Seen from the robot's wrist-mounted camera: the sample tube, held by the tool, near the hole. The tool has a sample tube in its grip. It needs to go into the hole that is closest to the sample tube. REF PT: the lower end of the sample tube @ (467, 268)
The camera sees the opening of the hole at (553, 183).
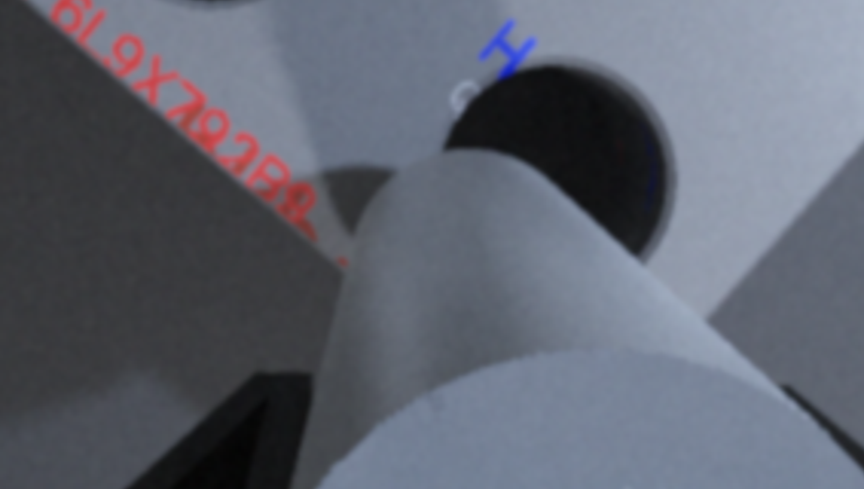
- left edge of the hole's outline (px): (437, 183)
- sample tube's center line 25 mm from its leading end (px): (477, 299)
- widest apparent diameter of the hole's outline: 235 px
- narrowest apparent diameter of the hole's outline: 229 px
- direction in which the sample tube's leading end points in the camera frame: [-0.05, -0.24, 0.97]
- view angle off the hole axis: 6 deg
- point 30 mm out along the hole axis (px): (577, 204)
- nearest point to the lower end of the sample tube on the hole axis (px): (566, 194)
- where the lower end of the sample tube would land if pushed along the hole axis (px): (462, 251)

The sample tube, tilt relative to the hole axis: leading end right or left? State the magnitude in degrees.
0 deg

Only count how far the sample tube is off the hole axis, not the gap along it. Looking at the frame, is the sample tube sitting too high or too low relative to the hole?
Too low

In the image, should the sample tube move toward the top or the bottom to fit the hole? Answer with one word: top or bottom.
top
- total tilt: 0 deg
